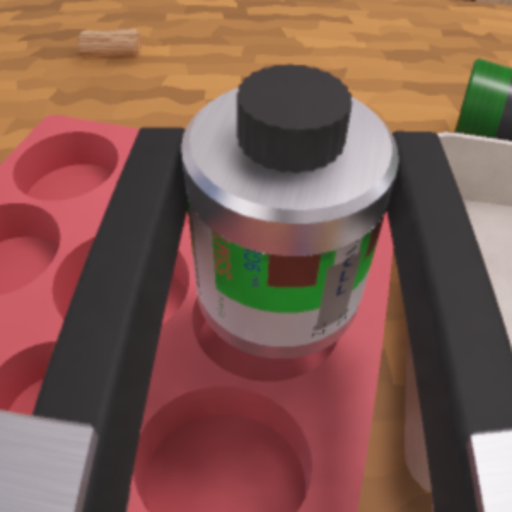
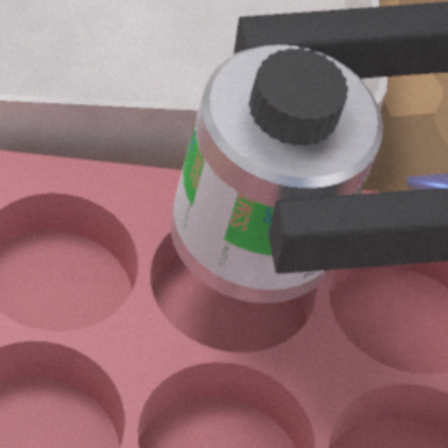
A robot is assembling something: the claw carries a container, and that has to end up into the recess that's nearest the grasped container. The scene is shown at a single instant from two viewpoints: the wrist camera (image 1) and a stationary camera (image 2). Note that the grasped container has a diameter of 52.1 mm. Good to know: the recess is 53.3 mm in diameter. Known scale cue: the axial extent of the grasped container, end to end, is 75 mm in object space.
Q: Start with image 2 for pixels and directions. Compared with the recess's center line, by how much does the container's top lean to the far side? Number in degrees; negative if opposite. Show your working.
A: If it were straight, the container would be seen about 36° from end-on
It's seen about 37° from end-on
Its top leans 37 - 36 = 1° to the far side, so its lower end points to the near side
So: 1
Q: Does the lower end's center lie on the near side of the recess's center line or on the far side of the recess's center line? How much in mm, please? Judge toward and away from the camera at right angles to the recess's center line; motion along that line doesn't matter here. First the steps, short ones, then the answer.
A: Image 2: lower end at (252, 235), recess at (233, 280)
Image 1: lower end at (278, 290), recess at (267, 315)
Let g be the gap along the axis, d the offset away from image 2's camera, and s the offset to the right in image 2
s ≈ 2.6 mm
In image 2 it looks 14.9 mm out along the axis: 0.56 g + 0.83 d = 14.9
In image 1 it looks 8.5 mm out along the axis: 0.58 g - 0.27 d - 0.77 s = 8.5
Solving: g = 20.1 mm, d = 4.4 mm
So: far side, 4.4 mm
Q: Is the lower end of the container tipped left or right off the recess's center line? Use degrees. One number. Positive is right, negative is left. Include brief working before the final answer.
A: Lower end at (252, 235)
50 mm back along its center line: (284, 137)
If it were straight, that would be at (274, 138)
The difference has a component of 9.3 px right
At about 3.49 px/mm, that's 9.3 / 3.49 = 2.7 mm
Its top leans asin(2.7 / 50) = 3° that way, so its lower end points left
So: -3
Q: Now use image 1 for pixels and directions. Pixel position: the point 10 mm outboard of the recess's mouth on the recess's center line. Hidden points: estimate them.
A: (268, 298)
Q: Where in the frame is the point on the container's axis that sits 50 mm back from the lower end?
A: (288, 176)
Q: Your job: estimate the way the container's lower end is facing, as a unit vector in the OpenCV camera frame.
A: [-0.05, 0.73, 0.68]
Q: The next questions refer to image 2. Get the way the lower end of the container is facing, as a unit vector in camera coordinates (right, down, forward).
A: [-0.07, 0.63, 0.77]
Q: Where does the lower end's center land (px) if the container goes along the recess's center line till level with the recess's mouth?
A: (243, 271)
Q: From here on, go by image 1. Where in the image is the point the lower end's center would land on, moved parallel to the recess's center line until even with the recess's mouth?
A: (276, 325)
